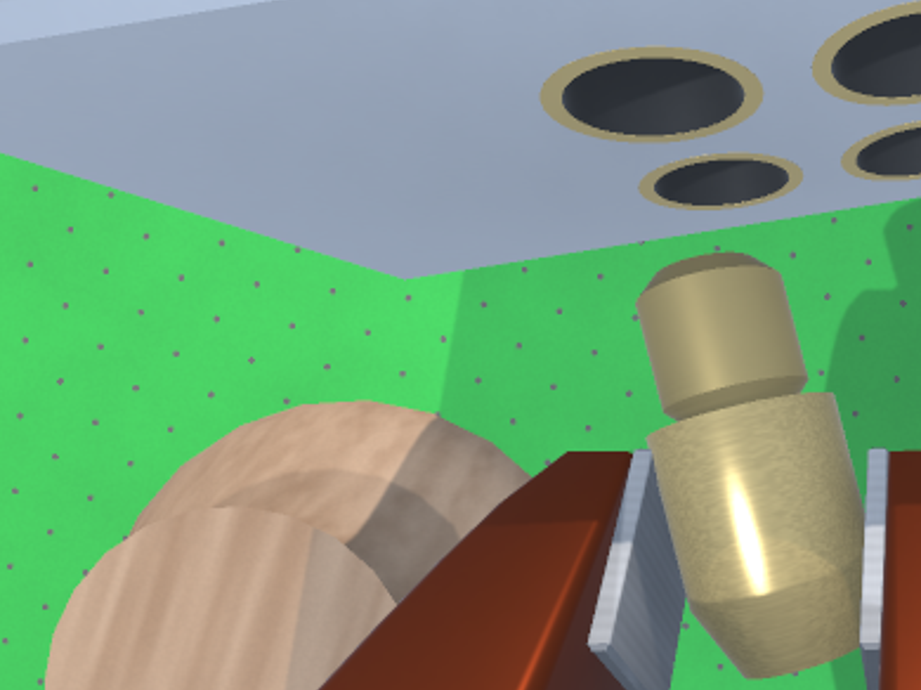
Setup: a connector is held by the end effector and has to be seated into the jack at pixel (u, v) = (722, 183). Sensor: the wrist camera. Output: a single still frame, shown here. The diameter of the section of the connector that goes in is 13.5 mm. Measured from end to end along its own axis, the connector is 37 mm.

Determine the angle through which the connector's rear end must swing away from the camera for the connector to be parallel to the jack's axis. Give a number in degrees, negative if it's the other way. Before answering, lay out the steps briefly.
If it were straight, the connector would be seen about 76° from end-on
It's seen about 73° from end-on
Its rear end leans 76 - 73 = 3° towards the camera, so its tip points away from the camera
So: 3
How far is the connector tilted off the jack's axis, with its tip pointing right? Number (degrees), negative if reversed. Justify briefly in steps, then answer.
Tip at (705, 270)
30 mm back along its center line: (786, 585)
If it were straight, that would be at (757, 590)
The difference has a component of 29.6 px right
At about 11.06 px/mm, that's 29.6 / 11.06 = 2.7 mm
Its rear end leans asin(2.7 / 30) = 5° that way, so its tip points left
So: -5
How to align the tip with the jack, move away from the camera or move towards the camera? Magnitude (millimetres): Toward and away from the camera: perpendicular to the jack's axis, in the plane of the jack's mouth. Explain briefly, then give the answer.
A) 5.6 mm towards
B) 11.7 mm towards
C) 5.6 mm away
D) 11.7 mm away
Tip at (705, 270), jack at (722, 183)
Gap along the axis ≈ 11.8 mm
Pushed straight in, it lands at (684, 143)
Its miss has a component of 43.4 px towards the camera
Scale that way ≈ 3.7 px/mm
Offset = 43.4 / 3.7 = 11.7 mm
So: D
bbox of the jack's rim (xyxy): [654, 158, 789, 205]
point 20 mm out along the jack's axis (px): (752, 369)
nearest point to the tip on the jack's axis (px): (740, 293)
